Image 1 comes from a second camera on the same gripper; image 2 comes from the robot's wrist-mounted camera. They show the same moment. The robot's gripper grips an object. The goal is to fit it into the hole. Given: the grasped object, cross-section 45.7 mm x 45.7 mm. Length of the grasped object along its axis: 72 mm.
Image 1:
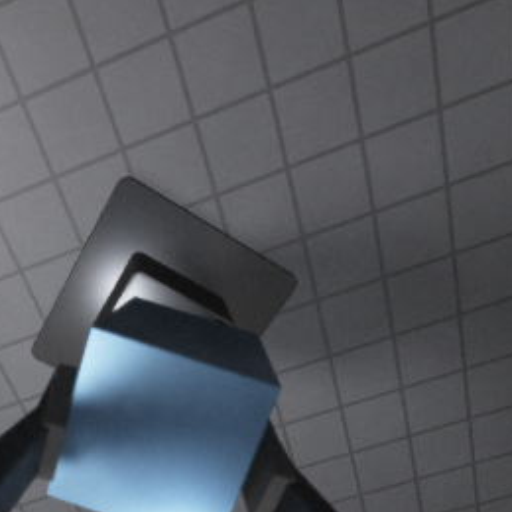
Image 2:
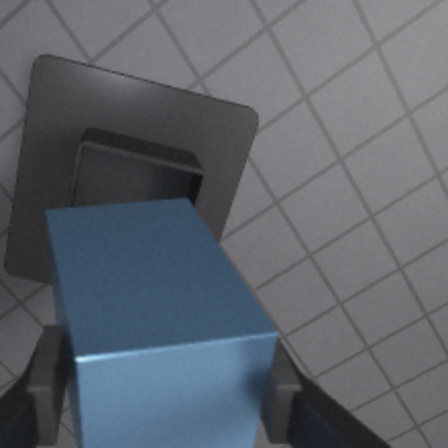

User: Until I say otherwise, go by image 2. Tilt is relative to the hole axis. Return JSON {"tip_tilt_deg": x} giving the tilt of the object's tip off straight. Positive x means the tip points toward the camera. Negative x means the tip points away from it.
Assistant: {"tip_tilt_deg": 9}
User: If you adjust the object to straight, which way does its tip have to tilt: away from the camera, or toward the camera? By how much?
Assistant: Away from the camera, 9 degrees
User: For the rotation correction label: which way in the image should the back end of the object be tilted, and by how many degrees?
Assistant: Left, 12°
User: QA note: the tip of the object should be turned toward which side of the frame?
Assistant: Right
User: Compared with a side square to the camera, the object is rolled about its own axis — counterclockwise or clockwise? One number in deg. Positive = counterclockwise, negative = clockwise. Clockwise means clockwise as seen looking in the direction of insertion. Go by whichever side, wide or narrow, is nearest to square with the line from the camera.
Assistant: -17
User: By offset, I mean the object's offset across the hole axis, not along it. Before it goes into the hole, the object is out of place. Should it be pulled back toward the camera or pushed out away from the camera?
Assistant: Pulled back
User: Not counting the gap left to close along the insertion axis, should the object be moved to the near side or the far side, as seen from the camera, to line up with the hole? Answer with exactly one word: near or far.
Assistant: near
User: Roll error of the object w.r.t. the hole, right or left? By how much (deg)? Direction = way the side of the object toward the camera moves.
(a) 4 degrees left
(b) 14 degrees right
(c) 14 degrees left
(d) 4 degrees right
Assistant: c
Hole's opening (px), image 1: [158, 347]
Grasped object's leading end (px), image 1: [176, 374]
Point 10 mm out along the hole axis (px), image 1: [159, 356]
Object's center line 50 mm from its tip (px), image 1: [164, 416]
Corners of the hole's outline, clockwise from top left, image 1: [137, 274], [234, 327], [175, 411], [84, 365]
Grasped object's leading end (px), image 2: [118, 265]
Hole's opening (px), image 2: [129, 219]
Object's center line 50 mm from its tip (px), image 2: [152, 359]
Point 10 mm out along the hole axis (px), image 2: [129, 227]
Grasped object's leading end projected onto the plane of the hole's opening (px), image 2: [119, 232]
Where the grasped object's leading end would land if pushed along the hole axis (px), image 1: [170, 338]
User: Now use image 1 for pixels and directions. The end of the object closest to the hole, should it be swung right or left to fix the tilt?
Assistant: It should be swung left.
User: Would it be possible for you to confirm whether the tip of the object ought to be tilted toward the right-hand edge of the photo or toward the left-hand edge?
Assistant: It ought to be tilted toward the left-hand edge.
